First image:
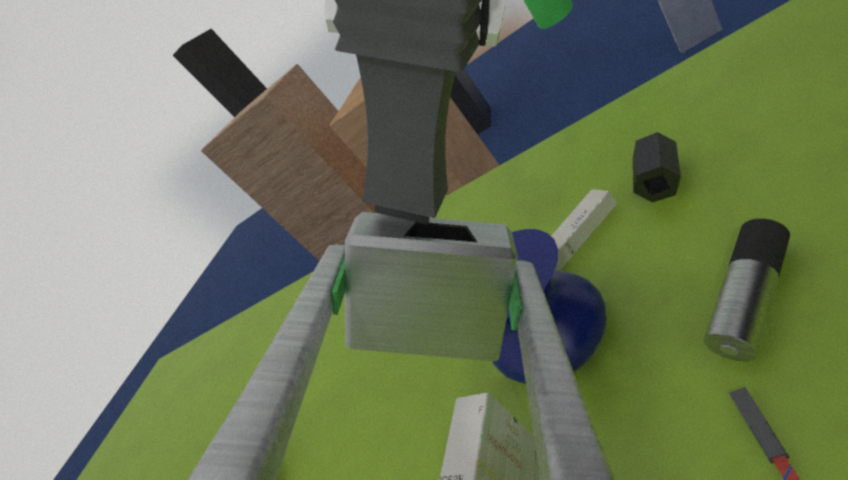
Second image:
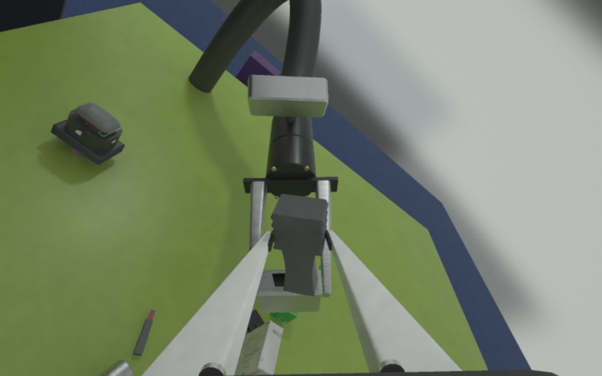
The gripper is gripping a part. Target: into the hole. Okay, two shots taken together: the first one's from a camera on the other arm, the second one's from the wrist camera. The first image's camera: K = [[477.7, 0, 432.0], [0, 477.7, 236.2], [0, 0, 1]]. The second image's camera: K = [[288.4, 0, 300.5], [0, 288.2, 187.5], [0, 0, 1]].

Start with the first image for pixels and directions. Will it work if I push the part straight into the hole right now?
Not yet. Tilt the part's tail end 14 deg to the far side, pivoting on its tip. Turn it 13 deg counterclockwise, as seen from its tail end. Move the part 11.1 mm right and 8.9 mm to the near side. Then guide it straight in.
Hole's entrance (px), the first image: (441, 231)
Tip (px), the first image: (405, 211)
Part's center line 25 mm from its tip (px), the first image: (407, 140)
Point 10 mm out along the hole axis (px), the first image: (444, 199)
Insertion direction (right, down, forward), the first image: [-0.08, 0.89, 0.45]
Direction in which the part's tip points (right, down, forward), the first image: [-0.06, 0.75, 0.65]
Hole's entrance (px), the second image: (285, 279)
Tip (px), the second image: (300, 289)
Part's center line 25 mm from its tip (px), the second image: (300, 267)
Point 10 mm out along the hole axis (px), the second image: (284, 273)
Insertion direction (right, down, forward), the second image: [0.01, 0.66, 0.75]
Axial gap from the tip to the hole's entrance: 1.3 mm
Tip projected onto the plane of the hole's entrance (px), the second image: (300, 290)
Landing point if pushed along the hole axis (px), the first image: (405, 215)
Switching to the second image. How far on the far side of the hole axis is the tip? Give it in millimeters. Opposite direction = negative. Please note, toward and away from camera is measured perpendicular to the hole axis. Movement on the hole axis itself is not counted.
-9.3
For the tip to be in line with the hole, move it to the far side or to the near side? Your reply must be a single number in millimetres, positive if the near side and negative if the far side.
-9.3
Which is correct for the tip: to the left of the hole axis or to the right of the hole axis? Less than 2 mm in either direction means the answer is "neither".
Right
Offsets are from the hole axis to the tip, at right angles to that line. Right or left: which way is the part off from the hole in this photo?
It's off to the right.
